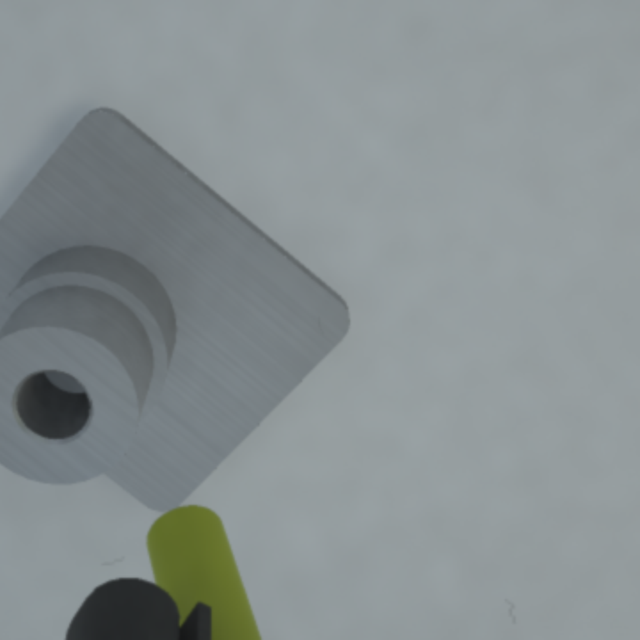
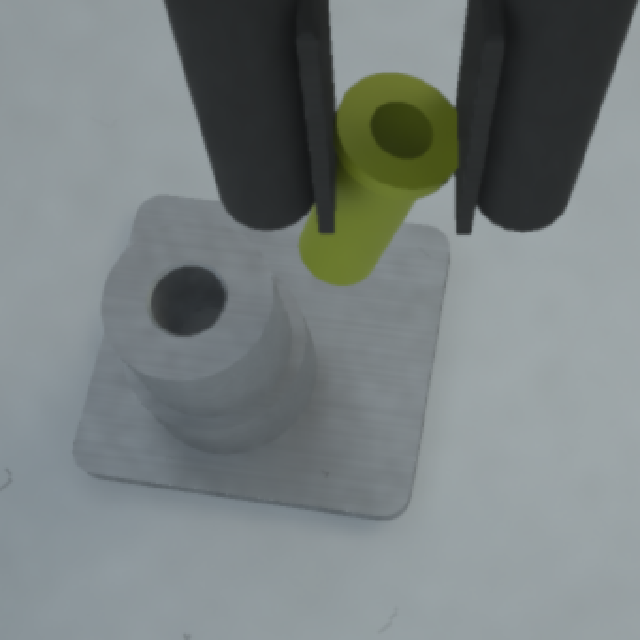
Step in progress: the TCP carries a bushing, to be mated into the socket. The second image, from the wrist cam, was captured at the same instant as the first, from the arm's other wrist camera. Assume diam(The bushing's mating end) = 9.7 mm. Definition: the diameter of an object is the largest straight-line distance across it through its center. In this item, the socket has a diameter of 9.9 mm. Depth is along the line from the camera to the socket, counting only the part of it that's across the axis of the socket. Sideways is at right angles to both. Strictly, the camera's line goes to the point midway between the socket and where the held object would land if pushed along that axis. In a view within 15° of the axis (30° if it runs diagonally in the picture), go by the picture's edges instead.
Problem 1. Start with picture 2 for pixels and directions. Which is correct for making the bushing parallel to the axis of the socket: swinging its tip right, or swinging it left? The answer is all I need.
right

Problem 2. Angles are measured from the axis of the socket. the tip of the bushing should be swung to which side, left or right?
right

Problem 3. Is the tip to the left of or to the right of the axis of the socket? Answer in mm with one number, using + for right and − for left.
+20

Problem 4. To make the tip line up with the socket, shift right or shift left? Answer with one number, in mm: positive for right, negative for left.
-20

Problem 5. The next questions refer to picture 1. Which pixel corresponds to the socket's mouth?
x=52, y=407

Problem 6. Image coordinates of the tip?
x=185, y=536

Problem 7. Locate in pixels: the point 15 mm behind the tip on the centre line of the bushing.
x=213, y=634

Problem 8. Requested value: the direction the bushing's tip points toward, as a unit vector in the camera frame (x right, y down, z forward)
[-0.21, -0.43, 0.88]

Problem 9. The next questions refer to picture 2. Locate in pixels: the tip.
x=338, y=249

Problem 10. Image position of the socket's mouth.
x=186, y=298

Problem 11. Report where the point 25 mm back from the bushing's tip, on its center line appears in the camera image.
x=396, y=139

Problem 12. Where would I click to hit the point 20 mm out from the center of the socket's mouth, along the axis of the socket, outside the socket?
x=142, y=227

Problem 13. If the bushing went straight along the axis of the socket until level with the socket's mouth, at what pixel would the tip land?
x=349, y=290

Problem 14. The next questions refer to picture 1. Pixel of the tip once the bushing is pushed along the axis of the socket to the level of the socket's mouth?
x=194, y=483

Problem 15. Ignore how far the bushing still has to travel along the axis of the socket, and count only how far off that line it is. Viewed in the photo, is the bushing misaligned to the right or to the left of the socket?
Right

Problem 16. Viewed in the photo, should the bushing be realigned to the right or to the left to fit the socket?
Left
